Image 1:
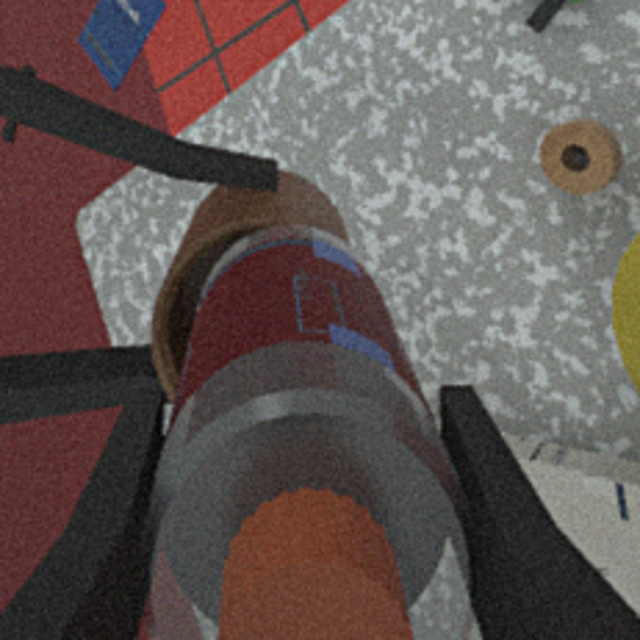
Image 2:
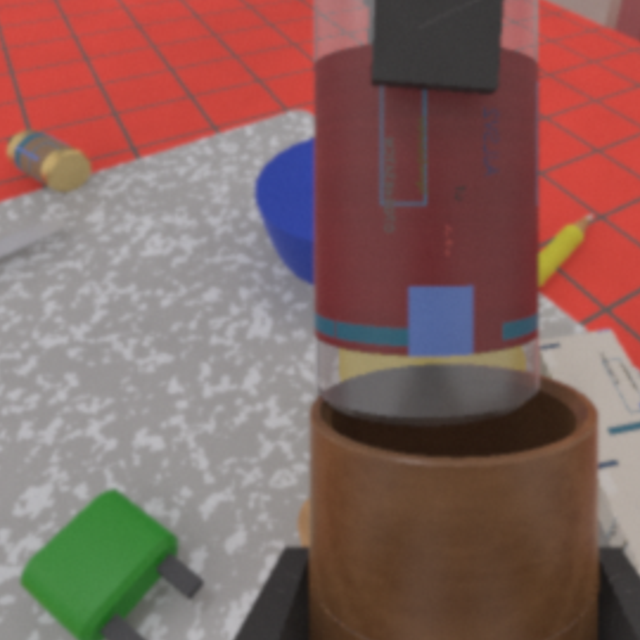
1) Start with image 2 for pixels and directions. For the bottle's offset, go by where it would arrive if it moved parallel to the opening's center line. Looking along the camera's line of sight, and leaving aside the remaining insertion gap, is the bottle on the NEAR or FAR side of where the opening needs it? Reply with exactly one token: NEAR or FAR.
FAR
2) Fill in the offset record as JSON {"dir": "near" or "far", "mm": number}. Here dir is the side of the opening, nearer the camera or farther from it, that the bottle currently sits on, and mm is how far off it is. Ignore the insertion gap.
{"dir": "far", "mm": 6.3}
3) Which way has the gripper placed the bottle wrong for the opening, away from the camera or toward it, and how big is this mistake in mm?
Away from the camera, 6.3 mm.
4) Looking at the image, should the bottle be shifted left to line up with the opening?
No
